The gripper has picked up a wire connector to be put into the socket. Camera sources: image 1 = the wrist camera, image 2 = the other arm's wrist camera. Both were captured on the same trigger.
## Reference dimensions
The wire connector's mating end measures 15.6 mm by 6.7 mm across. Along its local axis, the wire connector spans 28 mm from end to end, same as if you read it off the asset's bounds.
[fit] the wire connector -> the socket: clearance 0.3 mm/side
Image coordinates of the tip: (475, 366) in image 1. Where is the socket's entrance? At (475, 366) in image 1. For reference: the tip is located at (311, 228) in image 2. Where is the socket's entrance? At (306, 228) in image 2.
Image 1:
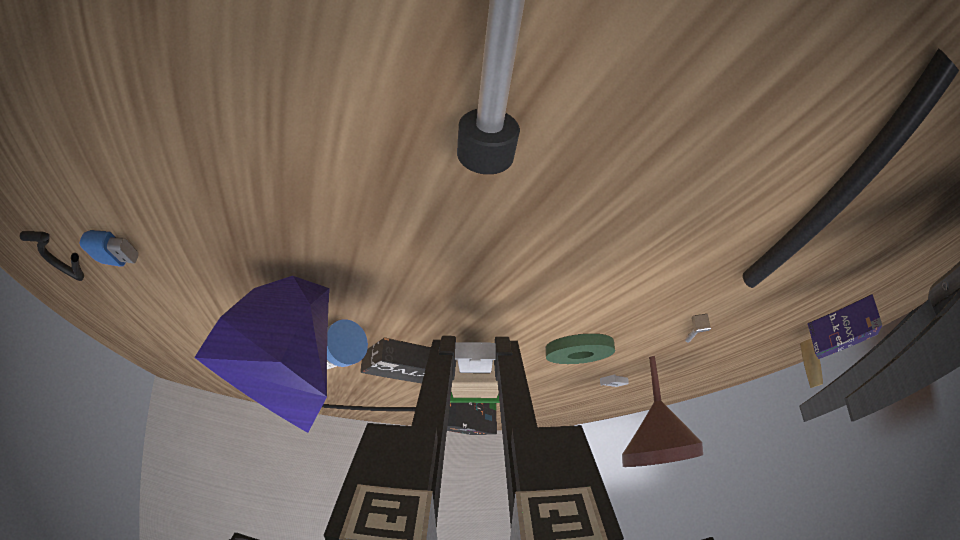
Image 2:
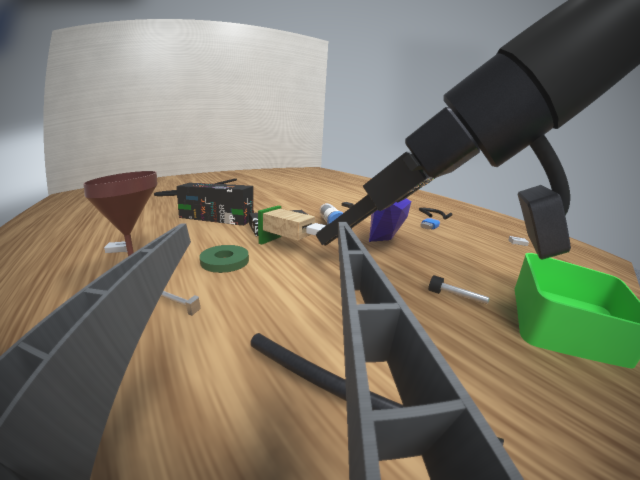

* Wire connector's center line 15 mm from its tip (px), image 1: (475, 358)
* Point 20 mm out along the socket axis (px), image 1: (475, 355)
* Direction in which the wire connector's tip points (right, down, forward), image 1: [-0.01, 0.48, 0.88]
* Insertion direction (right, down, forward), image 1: [-0.01, 0.48, 0.88]
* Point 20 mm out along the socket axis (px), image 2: (324, 232)
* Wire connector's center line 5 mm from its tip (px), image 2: (315, 229)
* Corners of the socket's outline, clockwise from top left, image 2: (302, 226), (311, 222), (311, 229), (301, 233)
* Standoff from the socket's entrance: 4.8 mm
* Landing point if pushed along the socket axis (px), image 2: (307, 227)
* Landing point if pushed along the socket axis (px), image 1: (475, 368)
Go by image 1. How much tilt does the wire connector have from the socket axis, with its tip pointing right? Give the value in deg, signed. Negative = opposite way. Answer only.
0
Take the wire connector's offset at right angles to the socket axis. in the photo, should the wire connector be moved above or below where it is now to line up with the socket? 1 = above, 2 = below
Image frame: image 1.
1
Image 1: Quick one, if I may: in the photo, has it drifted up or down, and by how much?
Down, 1.2 mm
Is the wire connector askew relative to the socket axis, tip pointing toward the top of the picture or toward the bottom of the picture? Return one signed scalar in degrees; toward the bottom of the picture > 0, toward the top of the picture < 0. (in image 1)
0
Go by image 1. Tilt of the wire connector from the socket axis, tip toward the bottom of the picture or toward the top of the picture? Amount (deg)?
0°
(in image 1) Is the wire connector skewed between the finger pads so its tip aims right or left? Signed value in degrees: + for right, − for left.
0
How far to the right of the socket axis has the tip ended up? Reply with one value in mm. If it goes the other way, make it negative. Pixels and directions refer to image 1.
0.0
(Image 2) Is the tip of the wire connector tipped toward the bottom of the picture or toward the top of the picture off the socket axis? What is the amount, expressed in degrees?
0°
